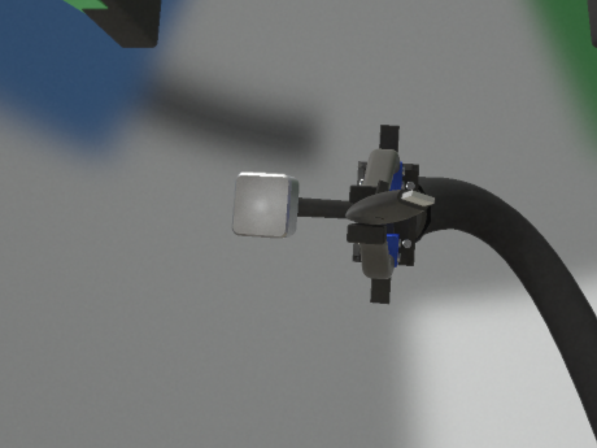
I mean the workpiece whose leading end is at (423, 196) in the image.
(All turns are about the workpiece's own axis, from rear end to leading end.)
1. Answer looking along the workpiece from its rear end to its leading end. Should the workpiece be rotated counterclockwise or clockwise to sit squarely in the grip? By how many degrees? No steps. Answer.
14.0° clockwise
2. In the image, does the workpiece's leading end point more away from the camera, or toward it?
toward
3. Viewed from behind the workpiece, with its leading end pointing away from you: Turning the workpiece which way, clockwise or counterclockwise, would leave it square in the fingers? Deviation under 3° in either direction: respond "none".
clockwise
